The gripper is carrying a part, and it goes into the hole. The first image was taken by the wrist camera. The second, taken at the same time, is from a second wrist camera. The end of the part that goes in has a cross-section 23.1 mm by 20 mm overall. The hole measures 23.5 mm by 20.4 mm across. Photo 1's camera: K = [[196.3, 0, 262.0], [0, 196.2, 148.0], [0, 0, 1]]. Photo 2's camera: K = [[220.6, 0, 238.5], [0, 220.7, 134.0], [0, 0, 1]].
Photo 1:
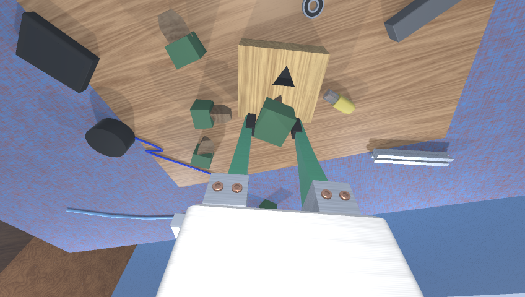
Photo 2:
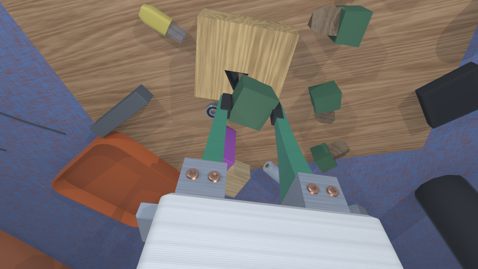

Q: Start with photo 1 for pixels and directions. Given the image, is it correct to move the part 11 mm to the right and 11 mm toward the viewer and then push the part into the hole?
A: Not yet. Tilt the part's tail end 4.9 degrees to the right, pivoting on its leading end. Roll it 15.9 degrees anticlockwise, as seen from its tail end. Then make that move, and push it straight in.
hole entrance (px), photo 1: (284, 79)
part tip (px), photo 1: (275, 102)
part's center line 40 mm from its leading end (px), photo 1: (272, 125)
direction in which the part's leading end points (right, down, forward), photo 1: [0.11, -0.63, 0.77]
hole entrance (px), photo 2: (235, 78)
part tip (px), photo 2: (246, 80)
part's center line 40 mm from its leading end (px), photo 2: (251, 107)
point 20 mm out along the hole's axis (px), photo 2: (234, 88)
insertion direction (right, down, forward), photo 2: [0.02, -0.64, 0.76]
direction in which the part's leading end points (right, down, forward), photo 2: [-0.07, -0.66, 0.75]
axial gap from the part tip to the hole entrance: 27 mm
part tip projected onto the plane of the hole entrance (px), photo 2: (246, 67)
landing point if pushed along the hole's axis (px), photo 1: (274, 90)

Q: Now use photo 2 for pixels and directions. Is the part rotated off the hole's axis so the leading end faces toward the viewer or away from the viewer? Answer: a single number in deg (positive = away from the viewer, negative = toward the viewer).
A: -0.8
